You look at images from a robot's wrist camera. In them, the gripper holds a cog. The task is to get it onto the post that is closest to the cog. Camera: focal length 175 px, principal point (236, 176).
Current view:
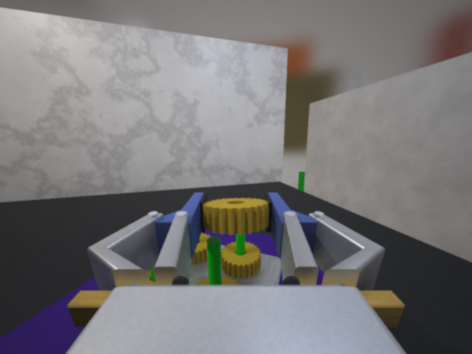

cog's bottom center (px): (236, 223)
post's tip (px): (213, 240)
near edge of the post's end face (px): (213, 244)
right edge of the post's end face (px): (220, 239)
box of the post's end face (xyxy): [206, 236, 220, 244]
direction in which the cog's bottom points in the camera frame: [0.03, 1.00, 0.02]
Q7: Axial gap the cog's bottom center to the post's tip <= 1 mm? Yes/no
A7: no
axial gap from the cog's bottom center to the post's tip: 14.8 mm
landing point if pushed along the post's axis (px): (236, 243)
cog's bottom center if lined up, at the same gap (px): (213, 220)
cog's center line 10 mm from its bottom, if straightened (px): (236, 209)
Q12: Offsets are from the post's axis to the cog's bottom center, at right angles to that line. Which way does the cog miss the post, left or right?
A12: right
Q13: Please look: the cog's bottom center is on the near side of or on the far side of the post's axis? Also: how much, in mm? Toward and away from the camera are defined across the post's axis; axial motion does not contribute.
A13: 6.1 mm to the near side
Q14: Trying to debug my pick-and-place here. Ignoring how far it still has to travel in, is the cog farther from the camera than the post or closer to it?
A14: Closer
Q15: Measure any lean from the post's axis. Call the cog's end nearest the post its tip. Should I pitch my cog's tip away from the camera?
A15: Yes.
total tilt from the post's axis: 10 degrees
